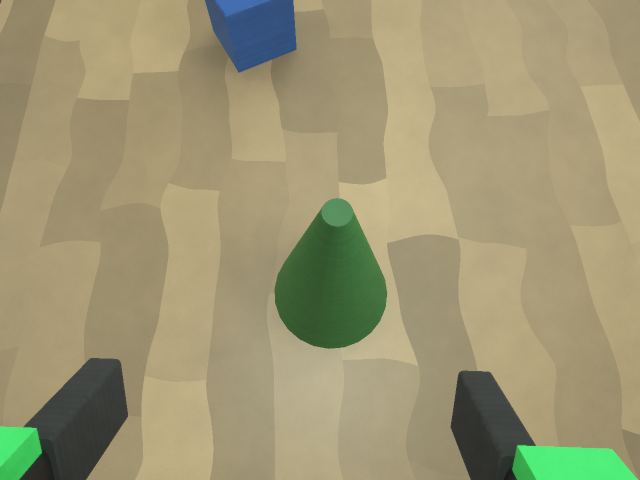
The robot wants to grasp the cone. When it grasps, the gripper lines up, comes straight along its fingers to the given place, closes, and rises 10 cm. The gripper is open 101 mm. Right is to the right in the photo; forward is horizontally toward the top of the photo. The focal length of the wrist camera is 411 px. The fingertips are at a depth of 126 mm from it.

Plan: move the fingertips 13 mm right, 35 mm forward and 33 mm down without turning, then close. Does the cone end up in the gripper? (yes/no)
no
